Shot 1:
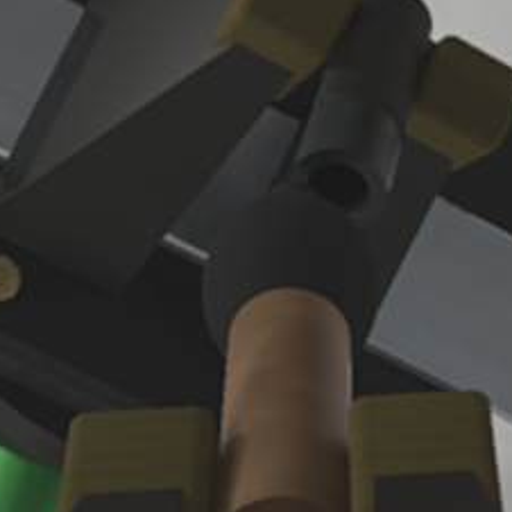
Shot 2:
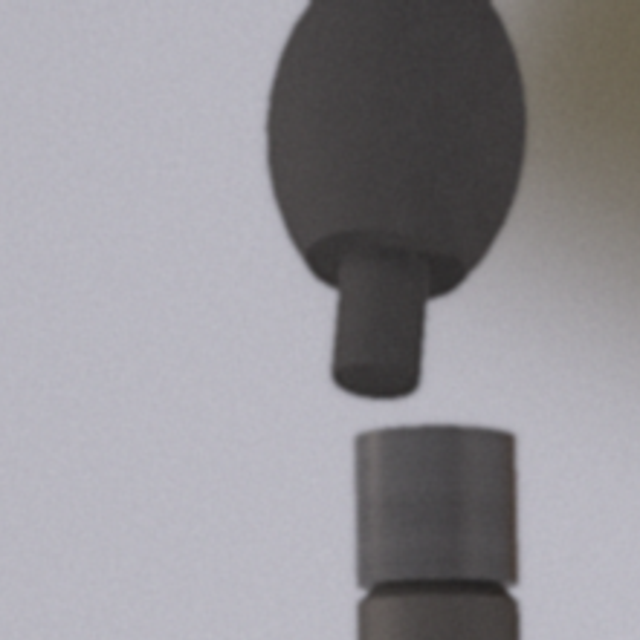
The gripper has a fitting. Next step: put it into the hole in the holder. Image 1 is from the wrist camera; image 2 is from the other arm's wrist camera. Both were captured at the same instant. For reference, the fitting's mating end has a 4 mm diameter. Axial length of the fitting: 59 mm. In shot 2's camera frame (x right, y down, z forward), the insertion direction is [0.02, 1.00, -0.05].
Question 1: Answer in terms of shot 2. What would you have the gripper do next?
Tilt the fitting's rear end 5.3° to the left and 14.0° toward the viewer, pivoting on its tip. Move the fitting 3 mm to the right and 1 mm away from the viewer. Then slide it straight in.
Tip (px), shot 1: (294,204)
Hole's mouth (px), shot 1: (338,189)
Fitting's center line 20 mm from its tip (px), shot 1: (289,346)
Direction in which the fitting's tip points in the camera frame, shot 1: [-0.07, -0.50, 0.86]
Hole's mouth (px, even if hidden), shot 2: (435,437)
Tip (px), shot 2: (375,382)
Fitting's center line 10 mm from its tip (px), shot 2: (393,178)
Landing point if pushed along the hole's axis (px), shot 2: (376,433)
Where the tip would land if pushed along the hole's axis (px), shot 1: (300,186)
